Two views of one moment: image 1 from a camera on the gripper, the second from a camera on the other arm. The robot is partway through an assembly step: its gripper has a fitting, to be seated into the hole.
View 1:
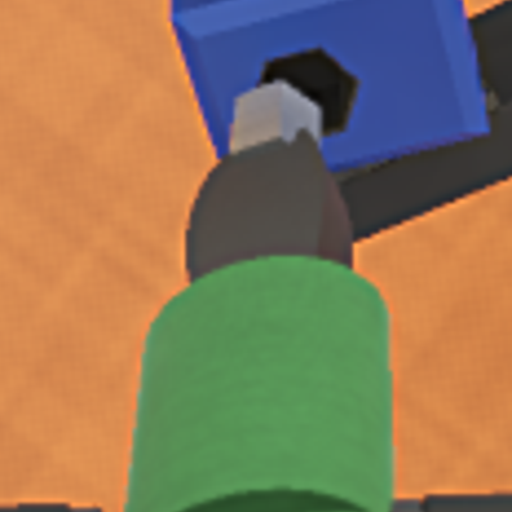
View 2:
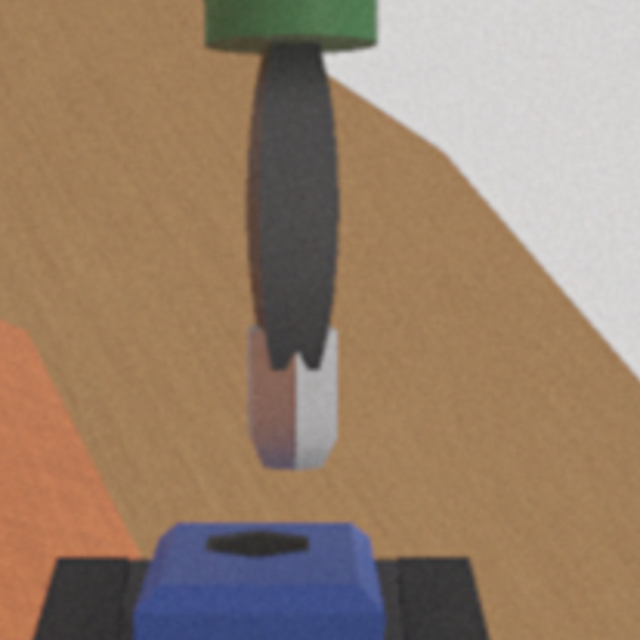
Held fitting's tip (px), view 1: [276, 109]
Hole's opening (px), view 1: [305, 96]
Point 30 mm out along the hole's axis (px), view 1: [314, 296]
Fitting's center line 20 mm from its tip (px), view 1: [269, 244]
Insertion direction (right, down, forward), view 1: [0.01, -0.61, 0.79]
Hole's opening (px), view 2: [257, 543]
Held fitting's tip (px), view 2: [291, 465]
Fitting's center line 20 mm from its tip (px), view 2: [290, 210]
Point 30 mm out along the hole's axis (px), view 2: [255, 157]
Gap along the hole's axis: 6.0 mm
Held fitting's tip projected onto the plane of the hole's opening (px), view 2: [291, 537]
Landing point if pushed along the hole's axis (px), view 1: [275, 74]

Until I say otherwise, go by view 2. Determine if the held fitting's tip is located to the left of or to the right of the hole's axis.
Right

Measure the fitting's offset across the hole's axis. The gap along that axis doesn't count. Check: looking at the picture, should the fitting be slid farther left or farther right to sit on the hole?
Farther left

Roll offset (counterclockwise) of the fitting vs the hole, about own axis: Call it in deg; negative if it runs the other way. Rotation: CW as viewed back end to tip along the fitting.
7

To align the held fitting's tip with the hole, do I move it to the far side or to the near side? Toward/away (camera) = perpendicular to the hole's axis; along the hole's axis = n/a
Near side

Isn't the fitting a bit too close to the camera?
No

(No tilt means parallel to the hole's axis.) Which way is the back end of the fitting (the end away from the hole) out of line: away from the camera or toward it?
Away from the camera

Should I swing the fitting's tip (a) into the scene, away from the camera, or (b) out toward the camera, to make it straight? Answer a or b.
a

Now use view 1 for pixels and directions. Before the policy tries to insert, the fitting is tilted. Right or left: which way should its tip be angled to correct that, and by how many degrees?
Left, 2 degrees
